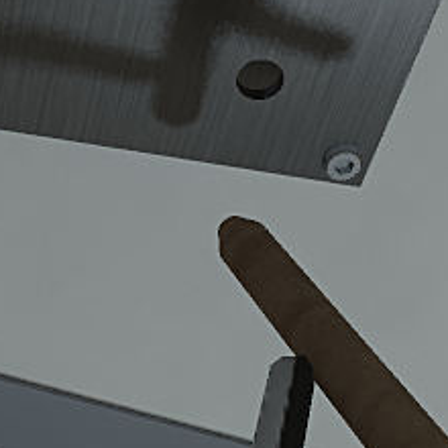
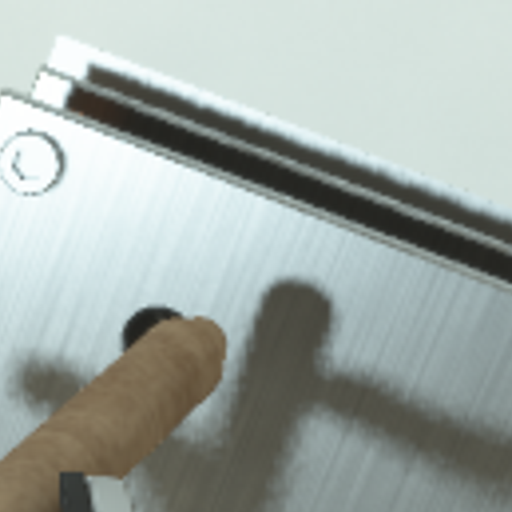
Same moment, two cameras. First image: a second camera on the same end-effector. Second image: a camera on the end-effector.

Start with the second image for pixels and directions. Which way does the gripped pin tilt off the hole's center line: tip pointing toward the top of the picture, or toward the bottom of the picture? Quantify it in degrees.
10° up

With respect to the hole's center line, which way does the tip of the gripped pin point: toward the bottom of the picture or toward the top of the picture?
Up

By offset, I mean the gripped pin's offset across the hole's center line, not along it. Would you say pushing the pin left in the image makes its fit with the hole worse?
No

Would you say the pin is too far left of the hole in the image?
No

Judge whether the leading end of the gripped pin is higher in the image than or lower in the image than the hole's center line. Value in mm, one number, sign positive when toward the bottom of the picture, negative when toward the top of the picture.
-7

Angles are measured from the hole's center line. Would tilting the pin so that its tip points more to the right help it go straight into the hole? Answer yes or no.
no

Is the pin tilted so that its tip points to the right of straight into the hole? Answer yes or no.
yes
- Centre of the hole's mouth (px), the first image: [260, 80]
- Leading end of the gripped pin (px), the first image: [232, 229]
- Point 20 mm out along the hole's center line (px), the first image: [276, 155]
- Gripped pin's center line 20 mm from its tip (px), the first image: [290, 300]
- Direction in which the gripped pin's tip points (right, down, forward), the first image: [-0.48, -0.41, 0.77]
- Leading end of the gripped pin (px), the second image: [204, 340]
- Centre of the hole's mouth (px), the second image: [158, 342]
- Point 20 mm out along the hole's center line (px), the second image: [128, 393]
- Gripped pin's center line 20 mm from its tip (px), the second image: [102, 432]
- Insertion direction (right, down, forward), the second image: [0.29, -0.19, 0.94]
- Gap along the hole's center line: 27 mm
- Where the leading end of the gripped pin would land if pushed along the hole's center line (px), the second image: [235, 277]
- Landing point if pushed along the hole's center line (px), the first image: [216, 121]
